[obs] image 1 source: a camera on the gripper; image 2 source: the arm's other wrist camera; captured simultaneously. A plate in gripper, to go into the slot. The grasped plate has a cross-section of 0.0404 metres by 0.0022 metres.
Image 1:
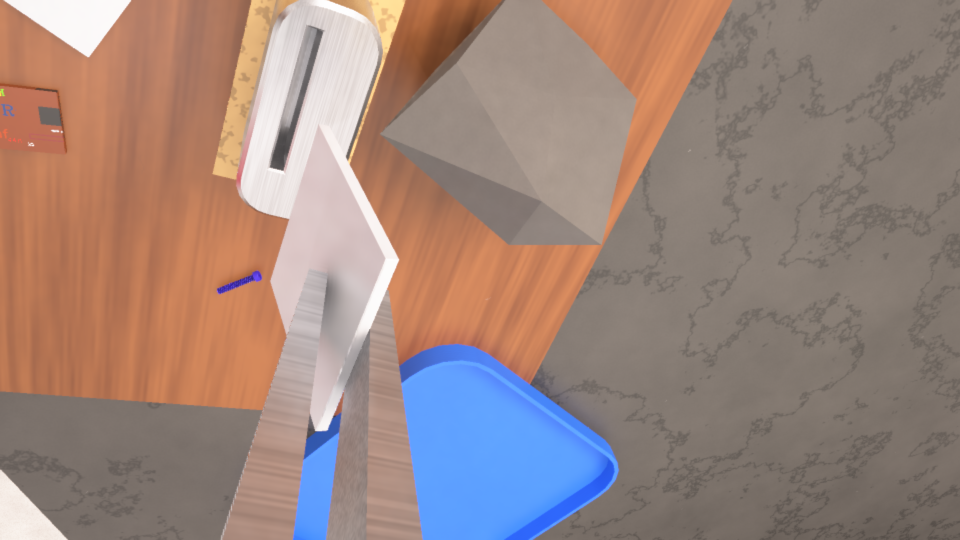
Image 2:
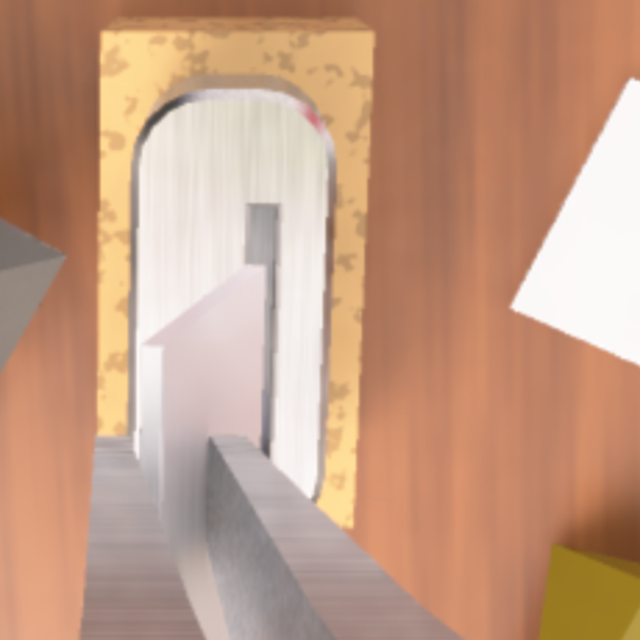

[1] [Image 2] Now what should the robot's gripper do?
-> Tilt the plate's tail end 13° to the right, pivoting on its leading end. Shift the plate 1.5 mm to the right and 1.9 mm toward the bottom of the picture. Then guide it straight in.
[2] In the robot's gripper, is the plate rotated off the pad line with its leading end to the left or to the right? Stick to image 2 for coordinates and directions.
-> Right
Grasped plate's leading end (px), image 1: (297, 208)
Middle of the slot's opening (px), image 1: (295, 104)
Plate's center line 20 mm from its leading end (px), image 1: (320, 266)
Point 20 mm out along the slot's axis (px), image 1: (294, 136)
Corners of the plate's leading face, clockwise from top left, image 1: (318, 123), (329, 125), (280, 281), (270, 280)
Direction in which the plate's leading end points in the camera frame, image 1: [-0.40, -0.63, 0.67]
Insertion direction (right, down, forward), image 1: [-0.21, -0.59, 0.78]
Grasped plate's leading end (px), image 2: (251, 437)
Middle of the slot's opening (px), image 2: (259, 354)
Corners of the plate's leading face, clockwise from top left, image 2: (246, 264), (266, 265), (256, 603), (237, 601)
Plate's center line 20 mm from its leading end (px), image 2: (209, 485)
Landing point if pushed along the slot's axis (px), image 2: (248, 341)
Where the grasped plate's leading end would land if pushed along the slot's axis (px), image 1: (298, 112)
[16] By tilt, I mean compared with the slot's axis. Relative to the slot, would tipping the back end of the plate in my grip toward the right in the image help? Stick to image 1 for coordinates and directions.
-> No
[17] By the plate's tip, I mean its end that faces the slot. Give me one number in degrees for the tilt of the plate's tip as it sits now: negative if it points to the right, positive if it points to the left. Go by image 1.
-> +13°
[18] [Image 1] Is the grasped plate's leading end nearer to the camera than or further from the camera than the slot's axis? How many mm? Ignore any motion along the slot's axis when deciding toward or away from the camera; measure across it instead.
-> Further, 2.2 mm
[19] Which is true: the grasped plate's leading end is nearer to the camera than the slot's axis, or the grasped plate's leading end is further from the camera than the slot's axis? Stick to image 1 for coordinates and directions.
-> Further
